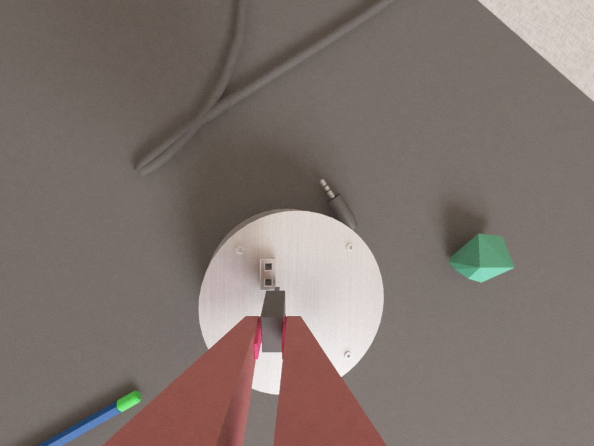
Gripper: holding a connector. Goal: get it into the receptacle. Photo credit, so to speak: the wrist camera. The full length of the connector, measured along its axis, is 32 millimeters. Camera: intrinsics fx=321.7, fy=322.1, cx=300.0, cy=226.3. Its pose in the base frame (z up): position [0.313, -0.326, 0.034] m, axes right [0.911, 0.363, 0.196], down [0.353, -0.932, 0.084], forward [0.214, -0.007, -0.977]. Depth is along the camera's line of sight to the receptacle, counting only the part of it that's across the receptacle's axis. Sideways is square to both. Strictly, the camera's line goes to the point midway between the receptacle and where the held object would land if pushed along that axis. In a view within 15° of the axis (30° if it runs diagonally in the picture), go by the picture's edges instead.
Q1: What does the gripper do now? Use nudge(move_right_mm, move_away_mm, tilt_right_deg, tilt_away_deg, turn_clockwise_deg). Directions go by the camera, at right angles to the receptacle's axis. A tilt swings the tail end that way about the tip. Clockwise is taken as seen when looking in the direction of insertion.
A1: nudge(0.0, -11.7, 15, -7, 2)
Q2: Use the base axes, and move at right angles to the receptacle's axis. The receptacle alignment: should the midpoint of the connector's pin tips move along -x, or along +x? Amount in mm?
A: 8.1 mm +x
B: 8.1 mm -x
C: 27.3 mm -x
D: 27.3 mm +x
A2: B
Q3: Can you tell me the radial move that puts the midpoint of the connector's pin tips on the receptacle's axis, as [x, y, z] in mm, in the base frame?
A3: [-8.1, 8.5, 0.0]
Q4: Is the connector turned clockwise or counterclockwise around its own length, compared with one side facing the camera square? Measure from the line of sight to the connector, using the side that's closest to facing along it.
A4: Counterclockwise
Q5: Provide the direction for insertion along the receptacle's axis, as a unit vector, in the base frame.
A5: [0.00, 0.00, -1.00]
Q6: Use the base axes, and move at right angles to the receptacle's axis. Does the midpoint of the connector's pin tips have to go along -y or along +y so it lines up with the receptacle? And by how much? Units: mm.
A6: 8.5 mm +y
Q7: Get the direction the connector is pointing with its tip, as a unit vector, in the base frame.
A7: [0.11, 0.25, -0.96]
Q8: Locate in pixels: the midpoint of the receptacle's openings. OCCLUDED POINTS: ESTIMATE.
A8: [268, 274]
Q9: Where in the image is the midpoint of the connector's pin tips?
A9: [277, 296]
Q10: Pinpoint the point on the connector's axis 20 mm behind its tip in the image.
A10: [274, 318]
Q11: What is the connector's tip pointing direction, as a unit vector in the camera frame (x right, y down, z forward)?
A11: [0.00, -0.28, 0.96]
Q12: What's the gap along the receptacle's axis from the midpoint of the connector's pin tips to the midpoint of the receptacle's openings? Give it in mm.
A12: Hard to tell from nearly end-on: about 0 to 16 mm. A look from the side would settle it.
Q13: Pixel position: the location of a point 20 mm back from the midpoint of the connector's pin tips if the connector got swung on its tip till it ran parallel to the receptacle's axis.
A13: [283, 309]
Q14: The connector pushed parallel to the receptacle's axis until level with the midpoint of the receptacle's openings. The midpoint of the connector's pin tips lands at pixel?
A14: [277, 295]
